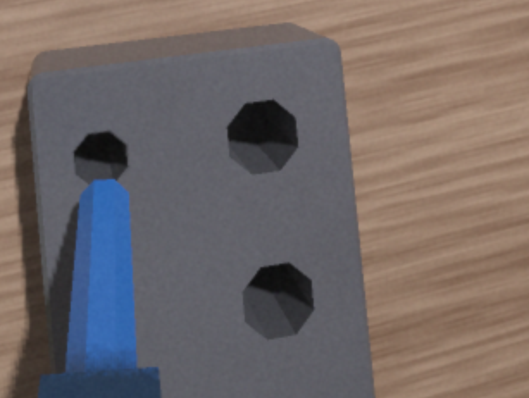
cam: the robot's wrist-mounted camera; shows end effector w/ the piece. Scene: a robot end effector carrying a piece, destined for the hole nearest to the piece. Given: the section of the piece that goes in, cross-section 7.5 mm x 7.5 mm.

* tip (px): (104, 203)
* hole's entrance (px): (101, 159)
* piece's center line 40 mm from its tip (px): (101, 363)
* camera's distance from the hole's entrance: 14.9 cm
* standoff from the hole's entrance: 7.7 mm
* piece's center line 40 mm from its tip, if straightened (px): (123, 320)
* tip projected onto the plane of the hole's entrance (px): (102, 188)
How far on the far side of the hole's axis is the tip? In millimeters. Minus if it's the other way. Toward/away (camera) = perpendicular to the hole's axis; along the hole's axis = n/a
4.6
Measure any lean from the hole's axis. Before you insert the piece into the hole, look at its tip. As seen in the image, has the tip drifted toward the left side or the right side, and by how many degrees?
The right side, 4 degrees
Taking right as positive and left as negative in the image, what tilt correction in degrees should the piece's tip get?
-4°
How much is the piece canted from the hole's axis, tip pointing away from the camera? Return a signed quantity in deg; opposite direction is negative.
-6
